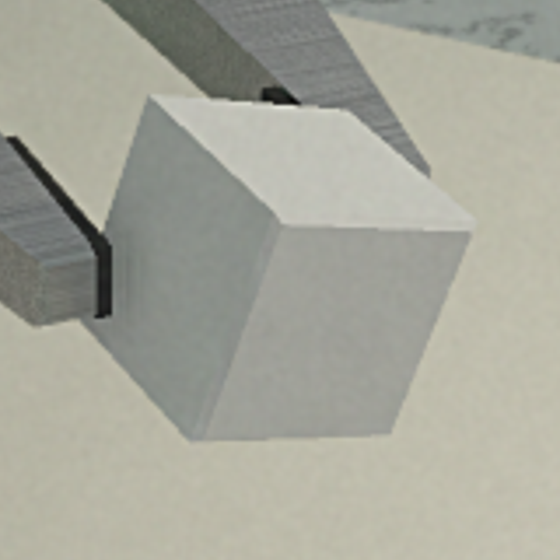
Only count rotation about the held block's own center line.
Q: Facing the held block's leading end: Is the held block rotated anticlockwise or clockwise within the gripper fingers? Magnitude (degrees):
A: Clockwise, 18 deg

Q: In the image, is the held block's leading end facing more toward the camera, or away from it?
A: Toward
